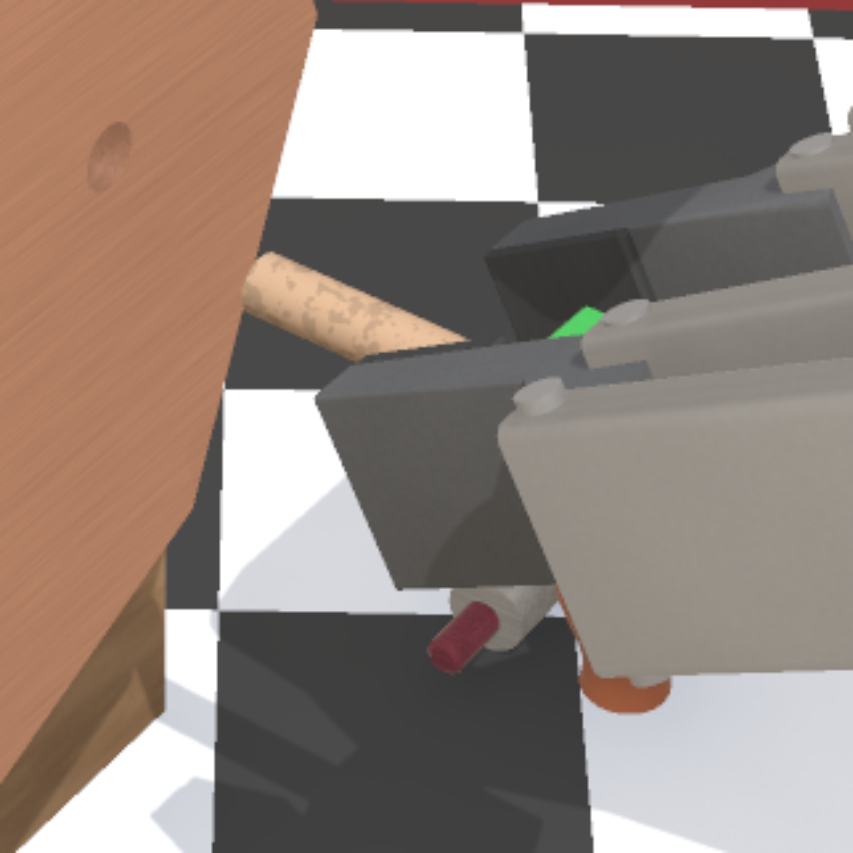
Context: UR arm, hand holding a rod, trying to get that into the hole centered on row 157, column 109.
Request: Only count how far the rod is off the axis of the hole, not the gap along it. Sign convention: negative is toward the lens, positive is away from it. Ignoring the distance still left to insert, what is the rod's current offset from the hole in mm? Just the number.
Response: 11.0

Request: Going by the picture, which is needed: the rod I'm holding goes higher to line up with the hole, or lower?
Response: higher
